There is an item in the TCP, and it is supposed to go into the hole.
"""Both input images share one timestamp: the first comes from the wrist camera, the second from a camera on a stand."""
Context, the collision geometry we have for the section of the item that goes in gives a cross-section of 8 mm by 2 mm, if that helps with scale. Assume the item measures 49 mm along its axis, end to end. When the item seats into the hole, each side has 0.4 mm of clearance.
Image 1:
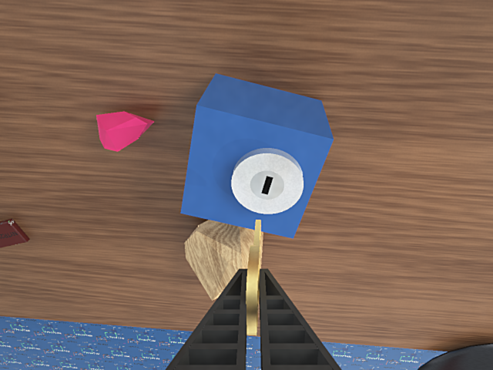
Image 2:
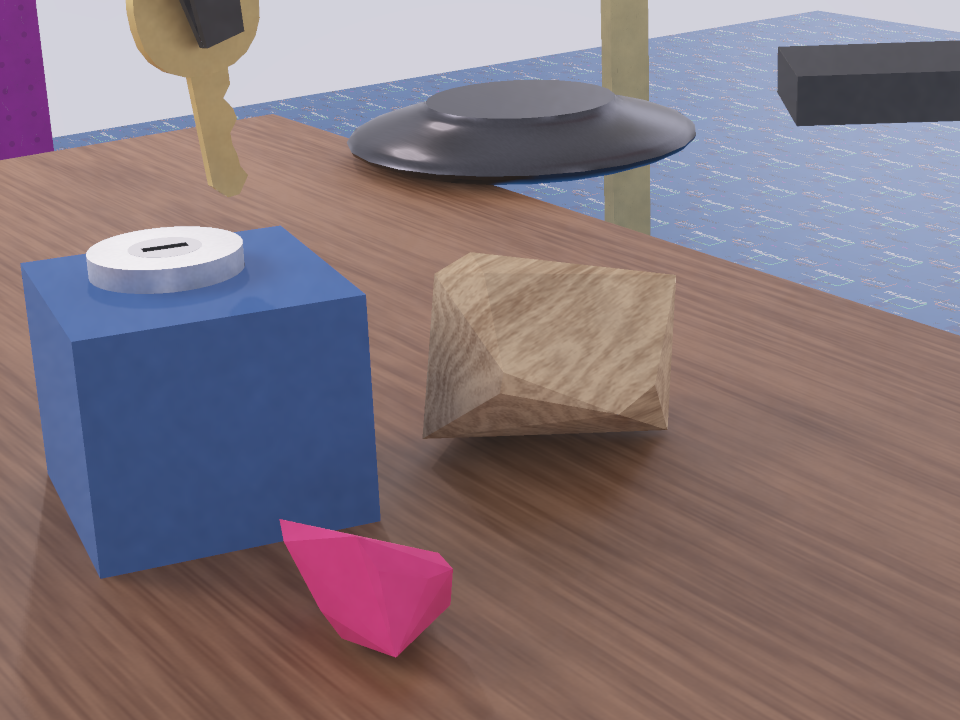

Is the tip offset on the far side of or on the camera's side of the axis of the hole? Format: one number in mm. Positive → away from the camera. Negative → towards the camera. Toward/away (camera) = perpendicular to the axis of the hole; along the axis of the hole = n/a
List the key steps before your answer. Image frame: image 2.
Image 2: tip at (231, 194), hole at (164, 247)
Image 1: tip at (258, 224), hole at (267, 185)
Let g be the gap along the axis, d the offset away from image 2's camera, and s the offset to the right in image 2
s ≈ 13.5 mm
In image 2 it looks 8.8 mm out along the axis: 0.96 g + 0.27 d - 0.01 s = 8.8
In image 1 it looks -2.7 mm across the axis (right is positive): 0.91 d - 0.42 s = -2.7
Solving: g = 8.4 mm, d = 3.3 mm
Final answer: +3.3

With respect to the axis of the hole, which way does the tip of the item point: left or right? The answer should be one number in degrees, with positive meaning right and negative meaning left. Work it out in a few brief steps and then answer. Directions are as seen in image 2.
Tip at (231, 194)
20 mm back along its center line: (211, 92)
If it were straight, that would be at (222, 90)
The difference has a component of 11.5 px left
At about 5.42 px/mm, that's 11.5 / 5.42 = 2.1 mm
Its rear end leans asin(2.1 / 20) = 6° that way, so its tip points right
Final answer: +6

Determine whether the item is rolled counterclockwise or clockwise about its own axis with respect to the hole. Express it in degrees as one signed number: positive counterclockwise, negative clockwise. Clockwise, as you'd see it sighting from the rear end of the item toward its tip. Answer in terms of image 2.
+13
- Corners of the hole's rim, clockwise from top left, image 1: (266, 175), (273, 177), (267, 194), (261, 193)
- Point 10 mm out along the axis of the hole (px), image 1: (266, 199)
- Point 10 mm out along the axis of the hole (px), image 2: (159, 196)
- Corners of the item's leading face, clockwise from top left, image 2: (223, 195), (234, 192), (239, 193), (229, 197)
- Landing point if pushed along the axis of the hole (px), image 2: (235, 236)
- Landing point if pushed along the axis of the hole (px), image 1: (259, 211)
